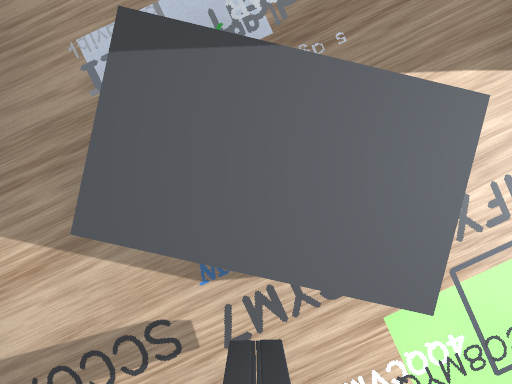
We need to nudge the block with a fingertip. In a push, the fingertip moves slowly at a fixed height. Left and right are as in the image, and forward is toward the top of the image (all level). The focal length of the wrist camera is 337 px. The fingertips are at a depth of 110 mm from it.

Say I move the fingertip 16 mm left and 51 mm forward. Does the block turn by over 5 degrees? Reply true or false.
true
